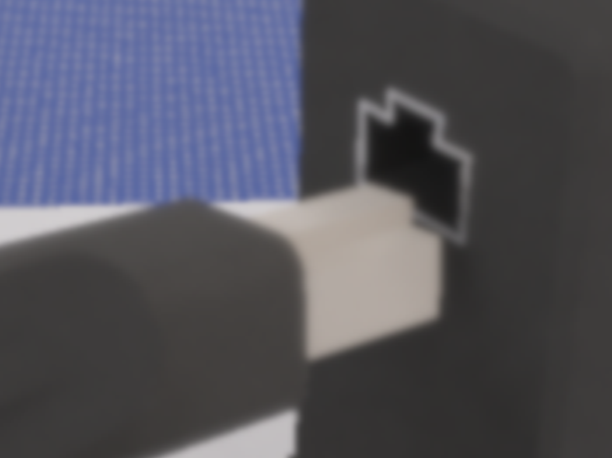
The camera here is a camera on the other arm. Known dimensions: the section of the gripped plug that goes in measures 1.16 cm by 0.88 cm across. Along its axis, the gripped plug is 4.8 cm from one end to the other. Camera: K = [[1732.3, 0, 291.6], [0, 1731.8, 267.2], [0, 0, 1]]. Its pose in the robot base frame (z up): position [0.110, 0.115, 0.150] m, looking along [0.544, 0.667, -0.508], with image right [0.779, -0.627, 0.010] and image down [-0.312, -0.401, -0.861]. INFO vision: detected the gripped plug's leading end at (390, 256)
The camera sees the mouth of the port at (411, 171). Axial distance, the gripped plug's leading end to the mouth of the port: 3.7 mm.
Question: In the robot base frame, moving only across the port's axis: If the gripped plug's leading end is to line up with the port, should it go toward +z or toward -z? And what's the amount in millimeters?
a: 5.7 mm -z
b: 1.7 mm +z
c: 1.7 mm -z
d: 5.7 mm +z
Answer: d
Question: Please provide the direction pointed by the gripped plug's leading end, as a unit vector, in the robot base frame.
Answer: [1.00, 0.00, -0.09]
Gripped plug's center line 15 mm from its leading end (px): (243, 300)
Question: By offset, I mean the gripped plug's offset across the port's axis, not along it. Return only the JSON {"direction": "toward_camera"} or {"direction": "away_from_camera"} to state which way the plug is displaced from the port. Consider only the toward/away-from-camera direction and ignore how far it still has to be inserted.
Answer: {"direction": "away_from_camera"}
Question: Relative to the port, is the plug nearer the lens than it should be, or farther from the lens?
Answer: Farther
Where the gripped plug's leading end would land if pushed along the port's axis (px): (424, 242)
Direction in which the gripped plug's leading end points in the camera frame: [0.78, -0.23, 0.59]
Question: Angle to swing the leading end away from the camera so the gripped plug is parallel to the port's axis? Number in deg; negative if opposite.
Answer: -3
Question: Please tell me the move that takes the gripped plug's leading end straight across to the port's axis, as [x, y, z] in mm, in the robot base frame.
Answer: [0.0, 2.0, 5.7]
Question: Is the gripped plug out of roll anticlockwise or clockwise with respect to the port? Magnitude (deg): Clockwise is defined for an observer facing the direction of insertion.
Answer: 8° anticlockwise
